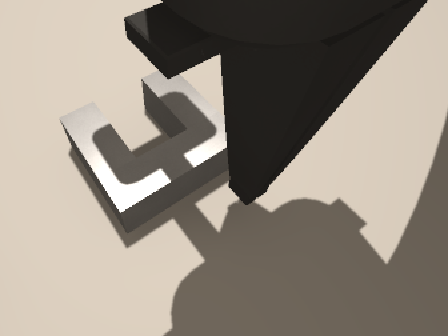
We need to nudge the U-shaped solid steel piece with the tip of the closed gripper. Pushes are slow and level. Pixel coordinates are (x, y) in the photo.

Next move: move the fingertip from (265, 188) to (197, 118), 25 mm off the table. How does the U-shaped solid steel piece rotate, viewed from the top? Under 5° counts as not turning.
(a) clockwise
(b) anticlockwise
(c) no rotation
b
